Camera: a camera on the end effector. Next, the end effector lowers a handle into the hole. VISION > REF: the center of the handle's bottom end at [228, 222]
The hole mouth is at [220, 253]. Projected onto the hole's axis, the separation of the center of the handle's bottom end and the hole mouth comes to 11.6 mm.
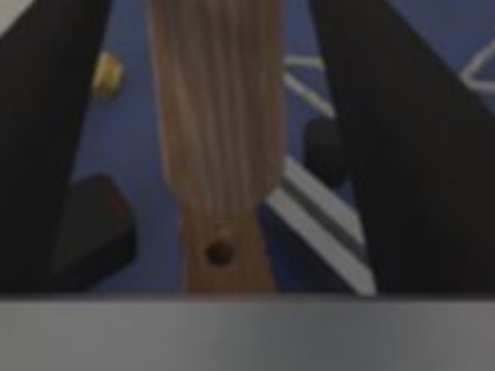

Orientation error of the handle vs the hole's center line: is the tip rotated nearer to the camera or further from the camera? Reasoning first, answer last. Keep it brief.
If it were straight, the handle would be seen about 45° from end-on
It's seen about 38° from end-on
Its tail end leans 45 - 38 = 7° nearer to the camera, so its tip points further from the camera
Answer: further

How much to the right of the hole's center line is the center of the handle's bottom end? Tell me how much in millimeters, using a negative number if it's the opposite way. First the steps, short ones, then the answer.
Tip at [228, 222], hole at [220, 253]
Gap along the axis ≈ 11.6 mm
Pushed straight in, it lands at [230, 256]
Its miss has a component of 9.9 px to the right
Scale that way ≈ 3.5 px/mm
Offset = 9.9 / 3.5 = 2.8 mm
Answer: 2.8

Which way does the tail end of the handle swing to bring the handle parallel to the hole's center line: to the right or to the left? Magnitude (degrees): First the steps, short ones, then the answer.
Tip at [228, 222]
50 mm back along its center line: [219, 77]
If it were straight, that would be at [220, 62]
The difference has a component of 1.6 px to the left
At about 3.88 px/mm, that's 1.6 / 3.88 = 0.4 mm
Its tail end leans asin(0.4 / 50) = 0° that way
Answer: 0 deg

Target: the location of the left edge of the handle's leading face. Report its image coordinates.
[214, 223]

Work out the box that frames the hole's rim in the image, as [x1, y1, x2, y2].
[205, 240, 234, 266]

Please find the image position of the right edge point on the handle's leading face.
[242, 221]

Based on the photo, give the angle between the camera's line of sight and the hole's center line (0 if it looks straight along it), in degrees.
43 deg

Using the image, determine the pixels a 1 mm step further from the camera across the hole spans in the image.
3.1
